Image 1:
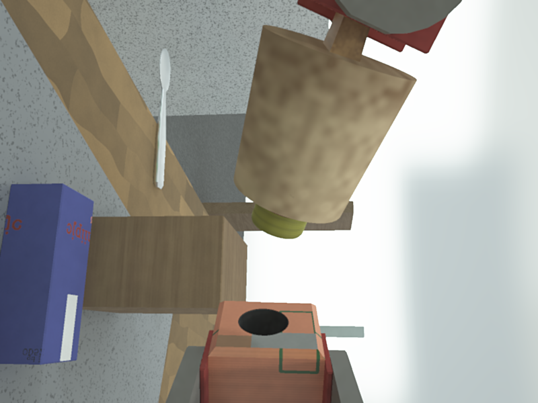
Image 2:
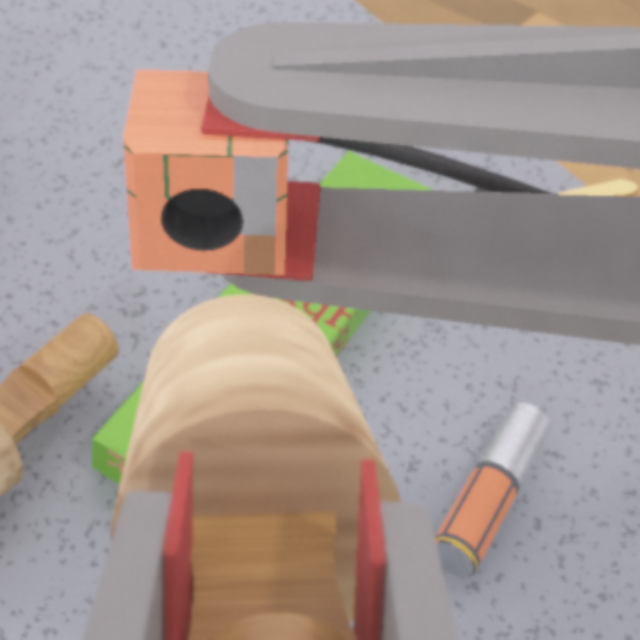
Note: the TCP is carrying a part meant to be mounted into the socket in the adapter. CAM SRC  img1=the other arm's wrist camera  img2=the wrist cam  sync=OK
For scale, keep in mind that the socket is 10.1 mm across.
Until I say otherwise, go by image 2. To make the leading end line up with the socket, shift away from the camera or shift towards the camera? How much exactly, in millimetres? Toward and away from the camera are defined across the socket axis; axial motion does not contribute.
away, 2.4 mm

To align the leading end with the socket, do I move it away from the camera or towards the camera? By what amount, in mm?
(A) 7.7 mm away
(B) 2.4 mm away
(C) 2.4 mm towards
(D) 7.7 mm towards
B

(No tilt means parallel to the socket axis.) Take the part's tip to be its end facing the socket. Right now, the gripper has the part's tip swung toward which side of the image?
Left

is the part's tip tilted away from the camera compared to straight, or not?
yes

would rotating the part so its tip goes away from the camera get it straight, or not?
no
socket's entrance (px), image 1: (263, 321)
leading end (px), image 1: (276, 225)
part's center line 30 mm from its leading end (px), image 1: (335, 64)
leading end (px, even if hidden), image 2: (238, 347)
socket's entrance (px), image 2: (201, 220)
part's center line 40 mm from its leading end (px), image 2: (265, 599)
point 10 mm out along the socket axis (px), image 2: (196, 275)
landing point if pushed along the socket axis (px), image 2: (247, 209)
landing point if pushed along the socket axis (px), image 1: (273, 337)

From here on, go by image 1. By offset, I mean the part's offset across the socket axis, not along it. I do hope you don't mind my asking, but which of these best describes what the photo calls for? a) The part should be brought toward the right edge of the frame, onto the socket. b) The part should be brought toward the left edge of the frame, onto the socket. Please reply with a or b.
b
